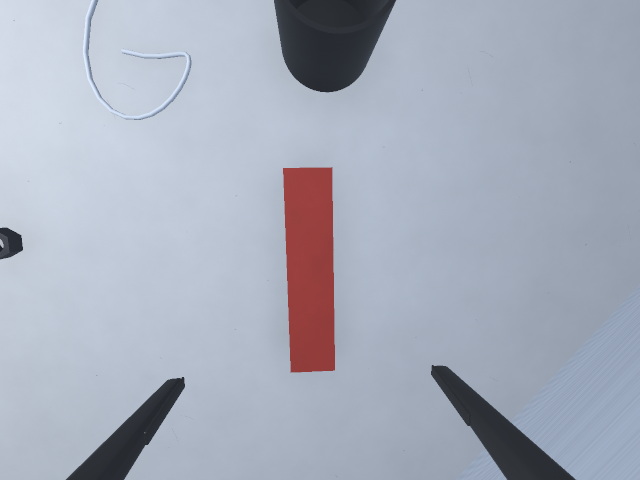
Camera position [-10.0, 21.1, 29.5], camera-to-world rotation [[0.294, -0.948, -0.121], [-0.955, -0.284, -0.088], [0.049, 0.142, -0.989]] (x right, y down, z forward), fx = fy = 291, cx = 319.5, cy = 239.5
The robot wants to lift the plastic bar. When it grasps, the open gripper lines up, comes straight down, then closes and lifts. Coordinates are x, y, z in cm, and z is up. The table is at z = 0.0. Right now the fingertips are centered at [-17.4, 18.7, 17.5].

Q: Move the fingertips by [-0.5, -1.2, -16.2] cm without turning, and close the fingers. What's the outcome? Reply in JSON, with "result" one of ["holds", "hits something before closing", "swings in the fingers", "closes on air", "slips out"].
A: {"result": "holds"}

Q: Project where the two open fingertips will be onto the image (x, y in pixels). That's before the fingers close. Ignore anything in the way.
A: [263, 287] and [372, 283]

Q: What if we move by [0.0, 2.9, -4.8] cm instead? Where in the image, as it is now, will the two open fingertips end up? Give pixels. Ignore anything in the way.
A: [169, 319] and [353, 312]

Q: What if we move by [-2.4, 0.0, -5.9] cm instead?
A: [213, 358] and [380, 351]

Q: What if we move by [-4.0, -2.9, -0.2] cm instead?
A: [228, 470] and [455, 456]

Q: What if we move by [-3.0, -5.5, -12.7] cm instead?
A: [295, 338] and [415, 333]

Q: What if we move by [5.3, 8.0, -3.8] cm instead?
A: [86, 207] and [297, 203]

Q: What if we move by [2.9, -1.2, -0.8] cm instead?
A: [233, 321] and [467, 311]

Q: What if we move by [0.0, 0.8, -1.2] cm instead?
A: [177, 362] and [405, 352]
